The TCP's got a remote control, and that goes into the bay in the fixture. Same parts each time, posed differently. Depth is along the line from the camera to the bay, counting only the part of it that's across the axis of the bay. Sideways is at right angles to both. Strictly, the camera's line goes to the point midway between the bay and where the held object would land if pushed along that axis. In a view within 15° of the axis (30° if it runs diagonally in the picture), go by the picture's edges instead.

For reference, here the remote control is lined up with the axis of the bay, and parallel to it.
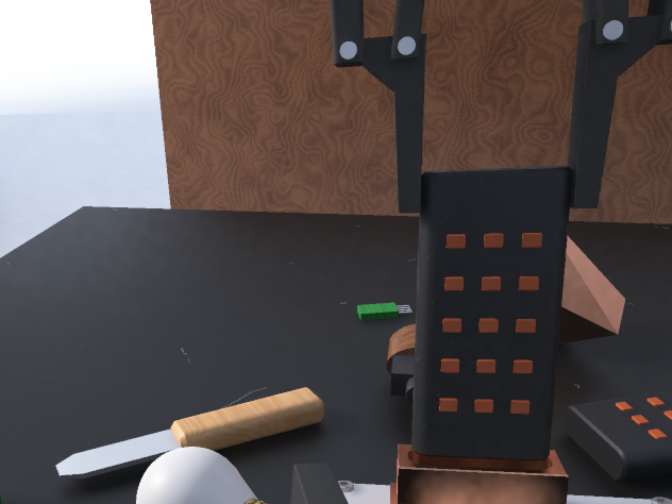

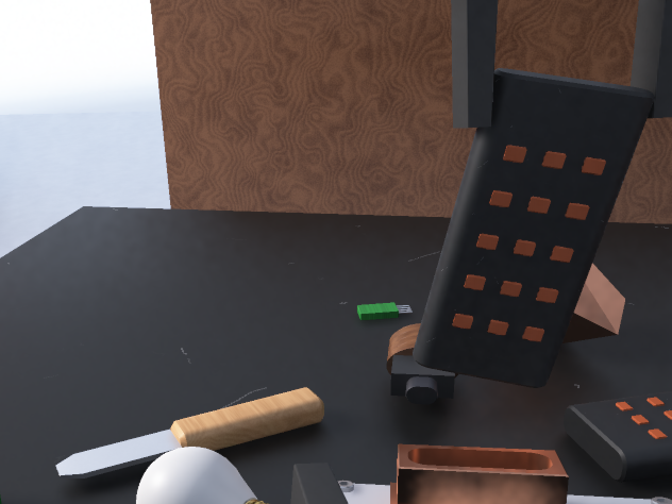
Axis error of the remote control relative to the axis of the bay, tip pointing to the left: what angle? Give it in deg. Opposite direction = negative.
+13
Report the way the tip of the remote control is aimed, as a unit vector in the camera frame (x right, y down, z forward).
[-0.11, 0.87, 0.48]

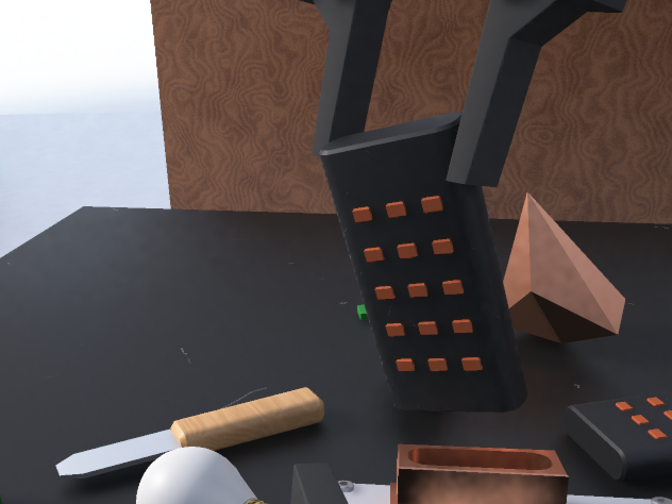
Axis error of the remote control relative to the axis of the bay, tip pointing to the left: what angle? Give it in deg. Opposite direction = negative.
-14
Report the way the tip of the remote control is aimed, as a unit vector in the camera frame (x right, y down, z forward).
[0.36, 0.84, 0.40]

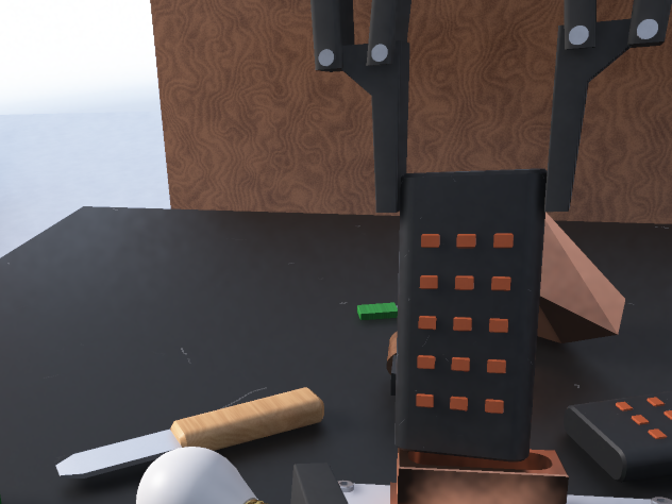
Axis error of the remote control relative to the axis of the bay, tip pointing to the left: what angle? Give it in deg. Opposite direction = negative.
0
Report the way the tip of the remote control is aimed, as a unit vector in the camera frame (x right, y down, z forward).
[0.05, 0.97, 0.25]
